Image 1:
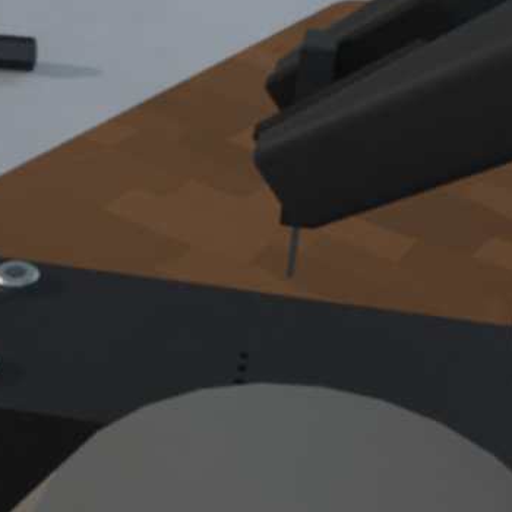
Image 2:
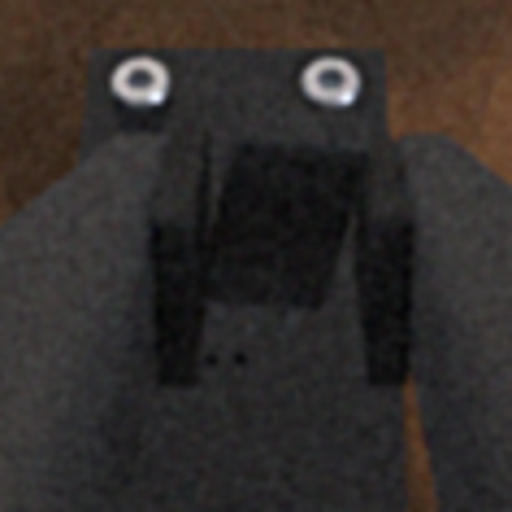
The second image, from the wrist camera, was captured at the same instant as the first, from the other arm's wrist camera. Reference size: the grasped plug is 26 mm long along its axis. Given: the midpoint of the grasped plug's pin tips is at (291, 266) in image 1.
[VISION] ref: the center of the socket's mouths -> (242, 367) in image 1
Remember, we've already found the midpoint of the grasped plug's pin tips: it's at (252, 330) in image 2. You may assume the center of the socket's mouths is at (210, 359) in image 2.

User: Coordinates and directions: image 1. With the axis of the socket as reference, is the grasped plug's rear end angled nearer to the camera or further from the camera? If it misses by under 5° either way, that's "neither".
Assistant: further
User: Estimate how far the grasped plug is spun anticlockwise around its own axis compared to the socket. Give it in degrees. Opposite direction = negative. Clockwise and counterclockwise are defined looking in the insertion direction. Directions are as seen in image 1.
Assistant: 0
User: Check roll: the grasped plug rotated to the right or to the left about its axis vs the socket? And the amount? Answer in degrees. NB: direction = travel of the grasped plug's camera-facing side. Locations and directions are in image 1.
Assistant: 0°
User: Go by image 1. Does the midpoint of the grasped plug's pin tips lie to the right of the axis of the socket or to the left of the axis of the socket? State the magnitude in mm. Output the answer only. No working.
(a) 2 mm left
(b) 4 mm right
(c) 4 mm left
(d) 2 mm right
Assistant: b
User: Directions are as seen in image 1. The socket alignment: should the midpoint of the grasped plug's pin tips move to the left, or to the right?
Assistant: left
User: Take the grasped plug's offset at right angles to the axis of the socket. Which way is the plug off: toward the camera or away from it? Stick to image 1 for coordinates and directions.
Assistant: Away from the camera, 4 mm.
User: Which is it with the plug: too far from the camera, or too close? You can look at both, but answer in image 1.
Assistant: Too far from the camera, 4 mm.
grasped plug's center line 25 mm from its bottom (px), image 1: (318, 47)
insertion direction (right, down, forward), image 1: [-0.06, 0.86, 0.51]
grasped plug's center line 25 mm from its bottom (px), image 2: (301, 133)
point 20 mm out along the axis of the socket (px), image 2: (200, 227)
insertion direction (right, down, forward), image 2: [0.00, 0.63, 0.77]
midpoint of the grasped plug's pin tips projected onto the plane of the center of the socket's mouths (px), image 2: (254, 402)
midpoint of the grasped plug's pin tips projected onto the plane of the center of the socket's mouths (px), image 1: (280, 353)
